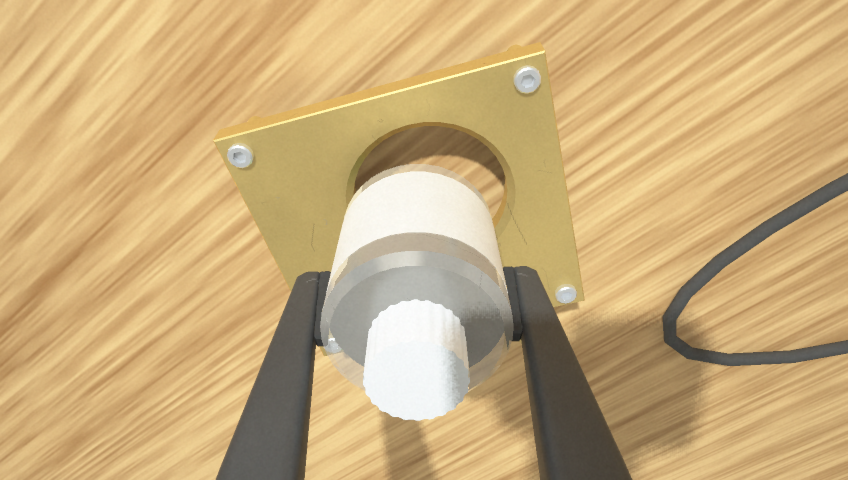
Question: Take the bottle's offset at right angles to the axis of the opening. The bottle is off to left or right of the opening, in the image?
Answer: Left

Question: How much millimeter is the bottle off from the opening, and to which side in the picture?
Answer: 4 mm to the left

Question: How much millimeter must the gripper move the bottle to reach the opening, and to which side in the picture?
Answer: 4 mm to the right

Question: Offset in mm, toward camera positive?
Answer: -2 mm

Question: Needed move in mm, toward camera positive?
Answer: 2 mm

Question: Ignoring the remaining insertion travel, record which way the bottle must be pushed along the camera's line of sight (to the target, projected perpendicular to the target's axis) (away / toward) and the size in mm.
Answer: Toward, 2 mm

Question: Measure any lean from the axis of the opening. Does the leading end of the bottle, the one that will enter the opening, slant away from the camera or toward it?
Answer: away

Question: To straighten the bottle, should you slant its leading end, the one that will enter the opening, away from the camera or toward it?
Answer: toward
